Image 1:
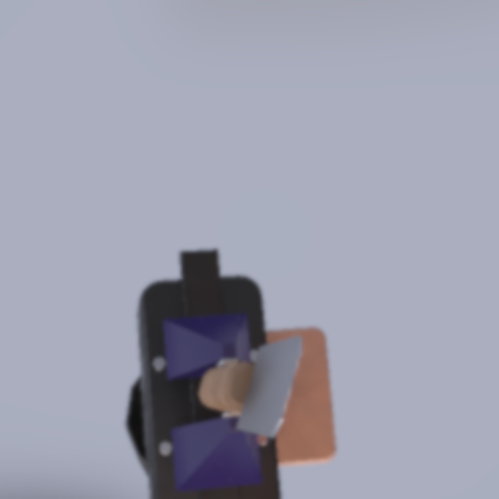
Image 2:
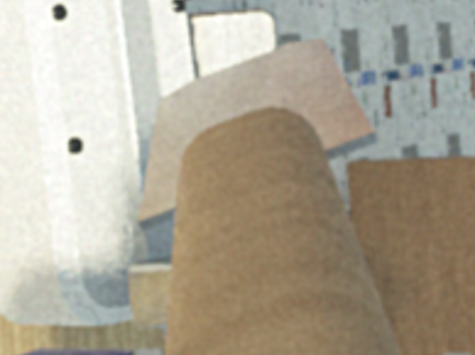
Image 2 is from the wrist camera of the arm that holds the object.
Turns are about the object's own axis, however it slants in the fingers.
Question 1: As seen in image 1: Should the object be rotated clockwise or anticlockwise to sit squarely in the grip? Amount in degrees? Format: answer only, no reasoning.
Anticlockwise, 21°
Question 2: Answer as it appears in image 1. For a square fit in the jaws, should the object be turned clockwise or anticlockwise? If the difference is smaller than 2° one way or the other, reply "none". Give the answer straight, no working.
Anticlockwise
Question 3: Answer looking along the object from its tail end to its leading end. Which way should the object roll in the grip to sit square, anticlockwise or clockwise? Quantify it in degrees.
Clockwise, 21°
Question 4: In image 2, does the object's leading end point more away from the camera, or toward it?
Away
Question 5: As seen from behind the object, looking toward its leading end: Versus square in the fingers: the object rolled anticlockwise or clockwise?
Anticlockwise
